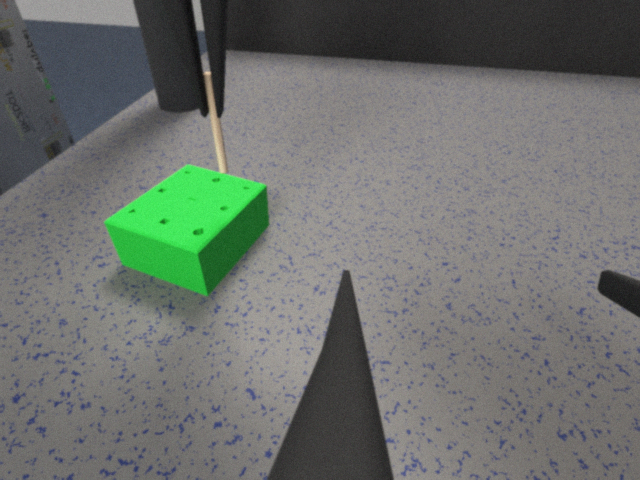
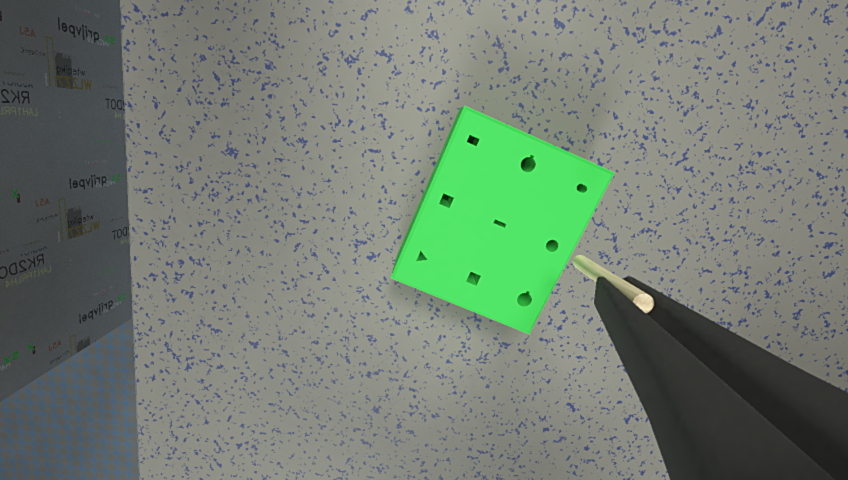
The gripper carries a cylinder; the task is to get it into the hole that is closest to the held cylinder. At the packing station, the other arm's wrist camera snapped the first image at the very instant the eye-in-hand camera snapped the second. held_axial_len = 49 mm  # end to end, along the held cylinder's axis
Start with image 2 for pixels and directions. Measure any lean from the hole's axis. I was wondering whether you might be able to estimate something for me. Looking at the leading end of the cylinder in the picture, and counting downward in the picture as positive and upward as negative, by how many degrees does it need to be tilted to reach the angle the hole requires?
-6°
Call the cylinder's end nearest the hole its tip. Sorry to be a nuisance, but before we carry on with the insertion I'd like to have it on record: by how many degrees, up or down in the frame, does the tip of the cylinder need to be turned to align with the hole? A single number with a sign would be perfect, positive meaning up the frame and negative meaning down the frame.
+6°
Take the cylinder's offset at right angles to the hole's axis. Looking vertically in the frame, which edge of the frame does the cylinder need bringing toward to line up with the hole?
The bottom edge
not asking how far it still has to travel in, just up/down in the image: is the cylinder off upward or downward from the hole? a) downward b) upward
b
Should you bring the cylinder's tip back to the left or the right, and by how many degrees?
The left, 2°
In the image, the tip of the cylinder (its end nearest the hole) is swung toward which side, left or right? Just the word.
right
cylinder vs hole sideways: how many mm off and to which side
3 mm, right
